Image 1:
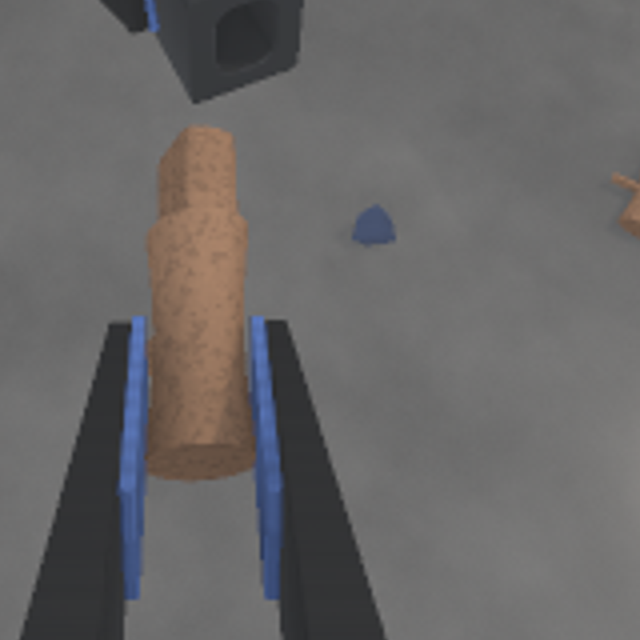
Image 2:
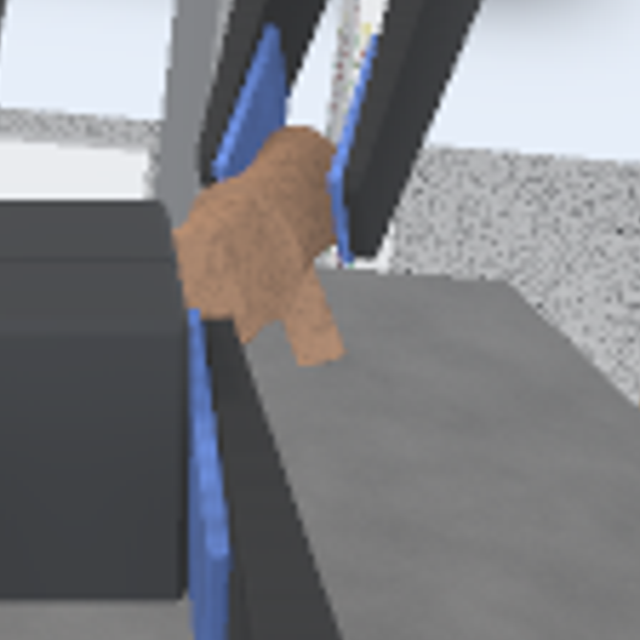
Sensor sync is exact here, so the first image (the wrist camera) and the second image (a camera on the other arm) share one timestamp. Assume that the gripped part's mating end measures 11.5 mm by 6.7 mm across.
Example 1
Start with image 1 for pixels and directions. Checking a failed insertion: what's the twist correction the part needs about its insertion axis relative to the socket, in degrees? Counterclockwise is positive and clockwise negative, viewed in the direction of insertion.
23°
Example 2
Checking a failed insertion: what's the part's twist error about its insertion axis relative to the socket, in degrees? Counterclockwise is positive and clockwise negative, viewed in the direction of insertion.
-23°
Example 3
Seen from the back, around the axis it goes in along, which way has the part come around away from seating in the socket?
Clockwise
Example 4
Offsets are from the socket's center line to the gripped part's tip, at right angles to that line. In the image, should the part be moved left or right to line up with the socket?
Right
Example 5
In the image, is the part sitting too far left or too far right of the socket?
Left
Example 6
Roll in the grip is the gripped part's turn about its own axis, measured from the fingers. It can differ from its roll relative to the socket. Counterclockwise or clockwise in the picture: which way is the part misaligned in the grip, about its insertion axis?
clockwise
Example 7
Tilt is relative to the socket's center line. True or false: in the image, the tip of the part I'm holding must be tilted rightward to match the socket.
False
